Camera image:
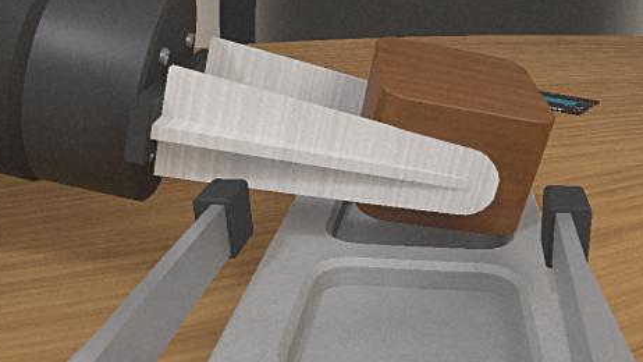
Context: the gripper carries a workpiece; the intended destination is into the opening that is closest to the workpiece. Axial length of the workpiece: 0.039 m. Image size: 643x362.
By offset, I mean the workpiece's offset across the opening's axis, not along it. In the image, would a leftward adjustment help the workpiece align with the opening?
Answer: Yes
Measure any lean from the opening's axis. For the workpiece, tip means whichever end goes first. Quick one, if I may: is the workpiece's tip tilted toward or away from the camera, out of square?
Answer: Away
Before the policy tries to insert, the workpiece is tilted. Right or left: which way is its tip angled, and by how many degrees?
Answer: Left, 11 degrees
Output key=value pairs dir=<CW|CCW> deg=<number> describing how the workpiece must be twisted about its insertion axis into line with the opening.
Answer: dir=CW deg=9
